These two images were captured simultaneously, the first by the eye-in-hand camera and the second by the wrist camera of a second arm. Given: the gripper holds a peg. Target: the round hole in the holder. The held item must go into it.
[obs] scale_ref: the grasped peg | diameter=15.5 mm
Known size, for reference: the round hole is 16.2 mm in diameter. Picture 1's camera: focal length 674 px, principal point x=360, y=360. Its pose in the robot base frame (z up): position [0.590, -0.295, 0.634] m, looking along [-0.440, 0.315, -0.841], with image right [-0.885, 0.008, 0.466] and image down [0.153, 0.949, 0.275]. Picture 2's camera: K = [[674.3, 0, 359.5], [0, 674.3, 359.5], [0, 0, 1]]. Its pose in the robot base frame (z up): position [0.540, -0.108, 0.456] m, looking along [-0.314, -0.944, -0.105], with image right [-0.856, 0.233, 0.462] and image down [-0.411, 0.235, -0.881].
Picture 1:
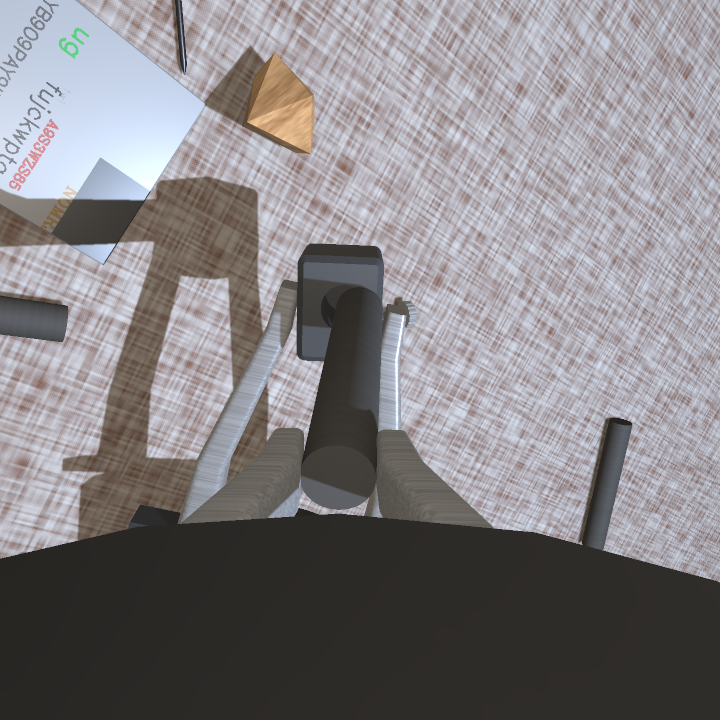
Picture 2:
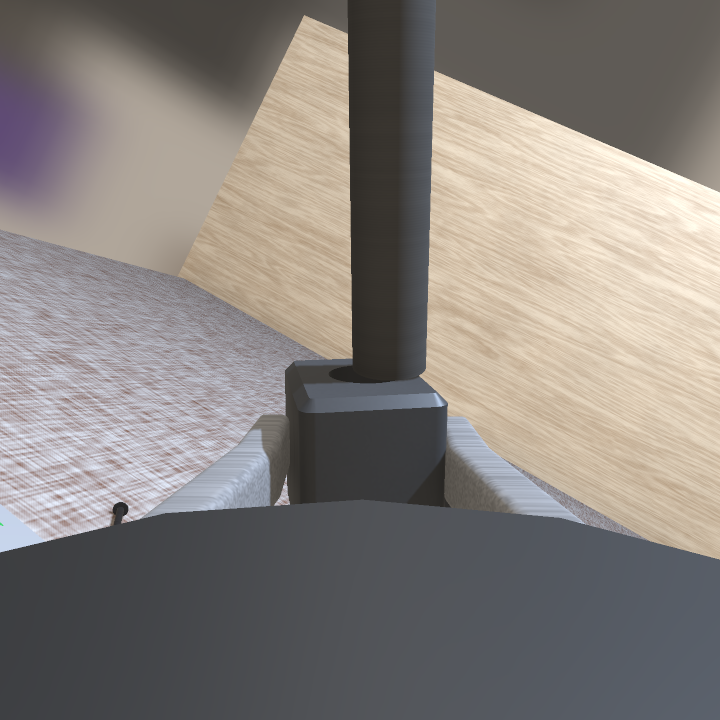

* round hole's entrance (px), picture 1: x=345, y=308
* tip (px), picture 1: x=359, y=309
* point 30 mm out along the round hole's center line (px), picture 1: x=342, y=331
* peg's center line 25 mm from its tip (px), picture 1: x=355, y=338
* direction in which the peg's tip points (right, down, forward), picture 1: [0.04, -0.42, 0.91]
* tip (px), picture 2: x=389, y=366
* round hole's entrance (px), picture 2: x=367, y=373
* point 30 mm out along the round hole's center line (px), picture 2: x=367, y=227
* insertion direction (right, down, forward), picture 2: [0.00, 0.98, 0.22]
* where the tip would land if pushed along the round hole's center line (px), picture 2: x=389, y=372
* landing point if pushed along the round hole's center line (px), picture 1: x=359, y=308
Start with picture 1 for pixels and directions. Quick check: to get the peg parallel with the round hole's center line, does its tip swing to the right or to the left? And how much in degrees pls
2 degrees left
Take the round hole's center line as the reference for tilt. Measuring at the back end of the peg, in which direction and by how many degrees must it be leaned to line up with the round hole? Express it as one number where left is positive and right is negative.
-2°
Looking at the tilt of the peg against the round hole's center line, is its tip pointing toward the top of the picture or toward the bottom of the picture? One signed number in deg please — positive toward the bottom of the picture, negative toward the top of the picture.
-8
